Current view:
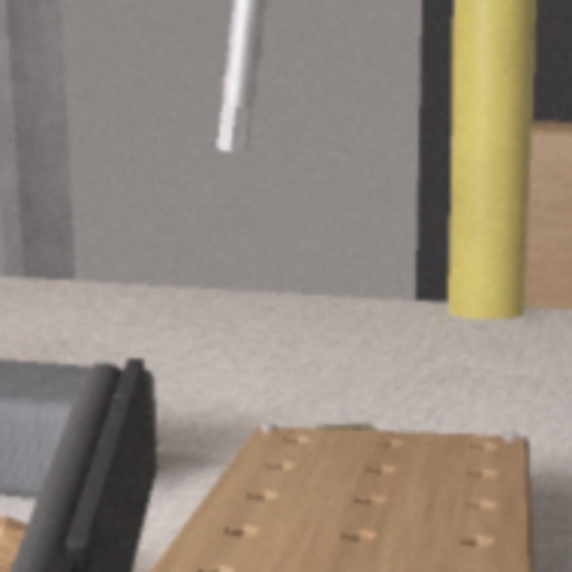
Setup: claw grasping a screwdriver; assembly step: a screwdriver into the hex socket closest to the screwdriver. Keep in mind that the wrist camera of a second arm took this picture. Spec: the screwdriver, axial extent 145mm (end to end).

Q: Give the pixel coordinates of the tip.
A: (232, 151)

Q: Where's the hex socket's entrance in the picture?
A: (241, 530)

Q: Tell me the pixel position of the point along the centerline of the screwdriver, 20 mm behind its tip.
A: (243, 58)

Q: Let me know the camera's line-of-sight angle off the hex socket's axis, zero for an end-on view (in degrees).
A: 71

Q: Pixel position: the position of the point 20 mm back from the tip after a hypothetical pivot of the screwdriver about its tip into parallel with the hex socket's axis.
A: (230, 57)

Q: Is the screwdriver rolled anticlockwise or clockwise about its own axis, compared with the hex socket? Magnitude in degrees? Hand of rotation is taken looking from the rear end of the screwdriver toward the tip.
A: Hard to tell from this view: somewhere between 11° clockwise and 34° anticlockwise. I'd look again from closer, or from another side.

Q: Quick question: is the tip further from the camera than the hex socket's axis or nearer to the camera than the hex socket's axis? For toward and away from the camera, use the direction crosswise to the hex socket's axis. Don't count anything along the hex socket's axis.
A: further

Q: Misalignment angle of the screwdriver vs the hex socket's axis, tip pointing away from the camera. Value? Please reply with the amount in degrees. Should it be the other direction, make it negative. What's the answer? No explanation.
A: 6

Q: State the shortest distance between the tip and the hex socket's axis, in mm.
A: 8
